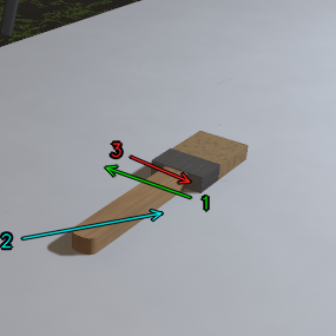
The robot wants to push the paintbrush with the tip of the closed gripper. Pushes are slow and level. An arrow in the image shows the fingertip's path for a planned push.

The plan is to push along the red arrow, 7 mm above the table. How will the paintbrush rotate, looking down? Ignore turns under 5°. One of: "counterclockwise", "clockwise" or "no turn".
clockwise
